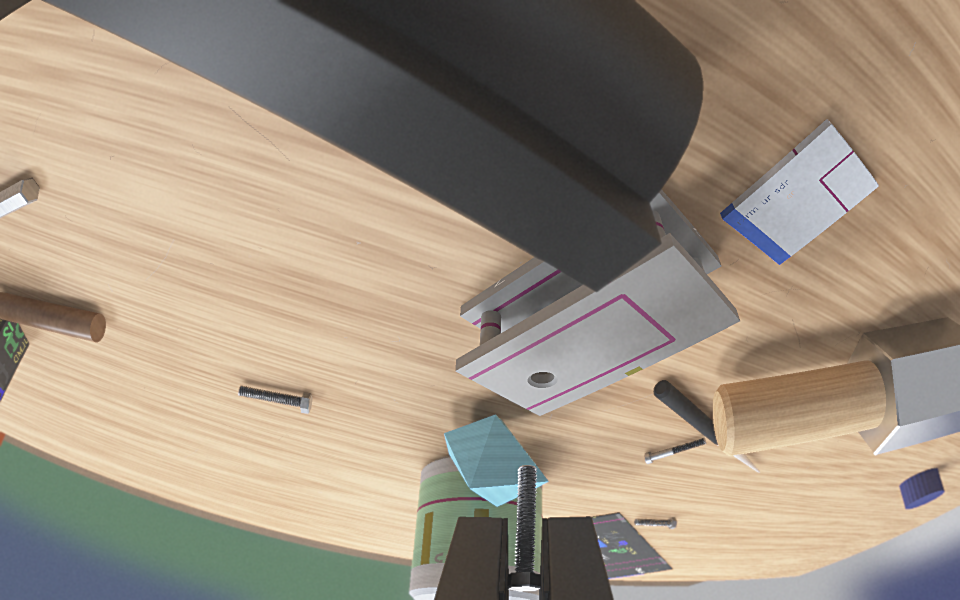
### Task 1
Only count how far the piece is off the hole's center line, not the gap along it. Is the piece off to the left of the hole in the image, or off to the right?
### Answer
It's off to the left.

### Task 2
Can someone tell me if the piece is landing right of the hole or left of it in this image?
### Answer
It's landing left of it.

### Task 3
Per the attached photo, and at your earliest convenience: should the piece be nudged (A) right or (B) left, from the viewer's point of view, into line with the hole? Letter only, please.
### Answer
A
